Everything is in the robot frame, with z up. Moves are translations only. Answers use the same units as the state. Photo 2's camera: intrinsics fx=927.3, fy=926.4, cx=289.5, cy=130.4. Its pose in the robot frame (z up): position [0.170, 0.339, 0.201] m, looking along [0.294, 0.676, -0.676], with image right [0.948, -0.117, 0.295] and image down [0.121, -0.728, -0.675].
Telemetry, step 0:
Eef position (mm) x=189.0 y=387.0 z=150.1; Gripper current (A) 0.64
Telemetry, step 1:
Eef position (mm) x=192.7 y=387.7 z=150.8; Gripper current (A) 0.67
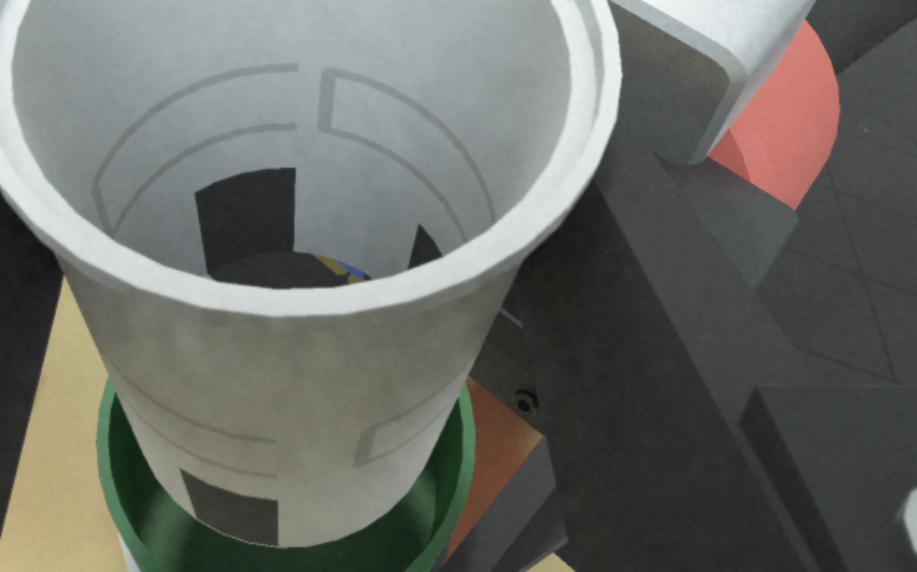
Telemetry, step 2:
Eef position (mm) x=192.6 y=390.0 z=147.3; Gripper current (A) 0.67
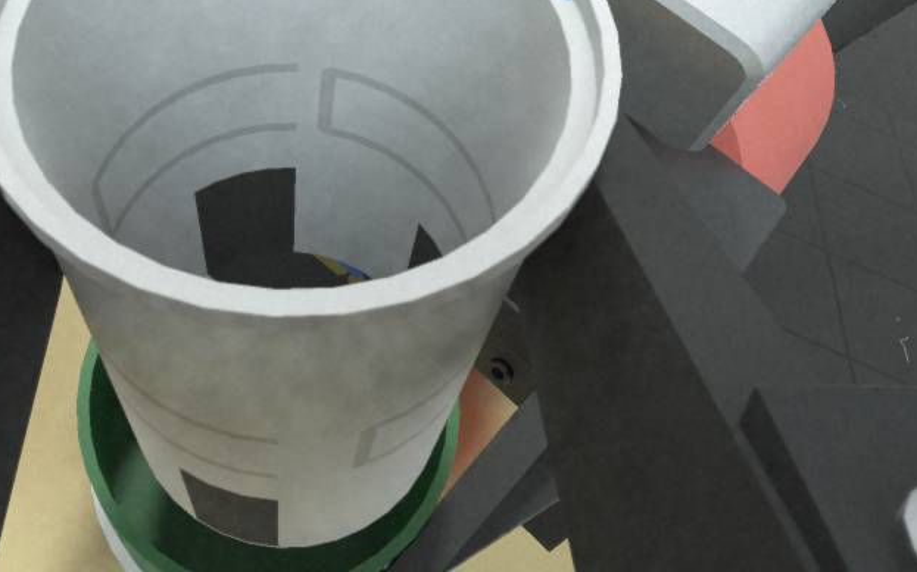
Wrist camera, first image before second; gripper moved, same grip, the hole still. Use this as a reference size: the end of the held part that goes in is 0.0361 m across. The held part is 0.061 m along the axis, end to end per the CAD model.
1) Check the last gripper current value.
0.67 A
